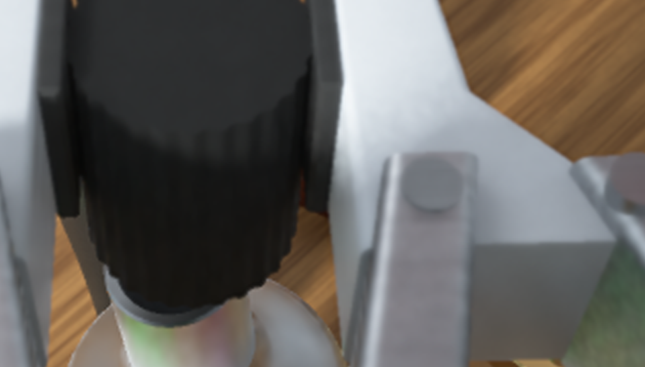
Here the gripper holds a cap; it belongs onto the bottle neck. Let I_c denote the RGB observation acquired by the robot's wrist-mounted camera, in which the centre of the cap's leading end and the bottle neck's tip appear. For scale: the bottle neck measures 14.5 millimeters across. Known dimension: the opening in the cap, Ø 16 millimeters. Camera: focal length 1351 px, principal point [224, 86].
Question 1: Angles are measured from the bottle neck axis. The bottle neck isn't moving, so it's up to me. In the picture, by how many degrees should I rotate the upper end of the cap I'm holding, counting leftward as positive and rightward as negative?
5°
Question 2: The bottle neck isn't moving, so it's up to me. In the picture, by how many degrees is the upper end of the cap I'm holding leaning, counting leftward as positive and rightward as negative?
-5°
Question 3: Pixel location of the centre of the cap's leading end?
[192, 215]
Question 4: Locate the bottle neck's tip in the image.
[172, 262]
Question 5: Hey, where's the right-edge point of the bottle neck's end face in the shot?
[241, 247]
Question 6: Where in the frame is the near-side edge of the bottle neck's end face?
[185, 324]
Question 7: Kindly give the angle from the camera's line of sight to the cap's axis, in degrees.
33 degrees
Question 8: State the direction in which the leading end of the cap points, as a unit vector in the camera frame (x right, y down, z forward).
[-0.01, 0.62, 0.79]
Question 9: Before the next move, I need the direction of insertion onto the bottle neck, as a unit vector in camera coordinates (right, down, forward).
[0.09, 0.60, 0.79]
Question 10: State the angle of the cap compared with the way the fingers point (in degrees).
90 degrees
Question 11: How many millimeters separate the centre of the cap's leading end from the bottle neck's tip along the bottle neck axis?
8.4 mm
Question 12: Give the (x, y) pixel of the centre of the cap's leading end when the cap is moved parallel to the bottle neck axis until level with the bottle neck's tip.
[201, 259]
